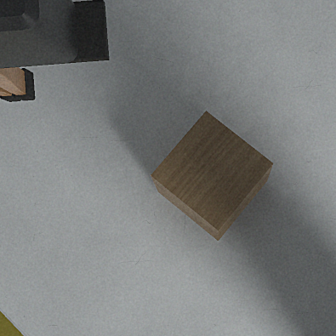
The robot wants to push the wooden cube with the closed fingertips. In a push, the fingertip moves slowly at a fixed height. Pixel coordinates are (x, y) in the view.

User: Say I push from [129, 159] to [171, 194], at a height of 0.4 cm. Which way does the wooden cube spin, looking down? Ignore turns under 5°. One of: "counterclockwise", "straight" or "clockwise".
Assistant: counterclockwise
